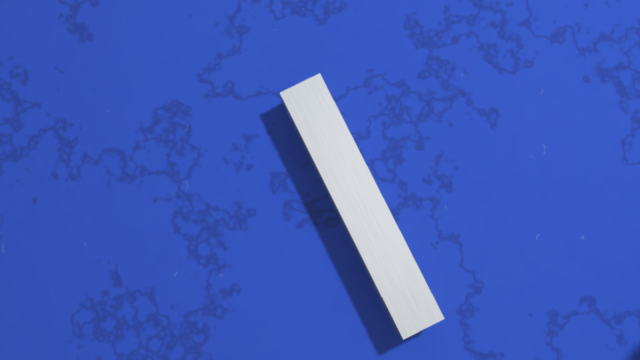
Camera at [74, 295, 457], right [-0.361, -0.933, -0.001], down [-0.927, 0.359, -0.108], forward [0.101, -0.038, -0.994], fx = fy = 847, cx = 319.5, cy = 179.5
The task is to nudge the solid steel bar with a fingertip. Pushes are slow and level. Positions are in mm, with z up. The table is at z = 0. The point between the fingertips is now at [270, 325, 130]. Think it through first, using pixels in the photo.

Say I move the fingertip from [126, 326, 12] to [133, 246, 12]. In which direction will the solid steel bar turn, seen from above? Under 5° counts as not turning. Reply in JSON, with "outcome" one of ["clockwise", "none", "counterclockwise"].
Center of mass: [359, 206]
Path: [231, 200] to [367, 133]
Looking along the push, its line passes 33 mm left of the center of mass.
Pushing on the left turns it clockwise.
Answer: {"outcome": "clockwise"}
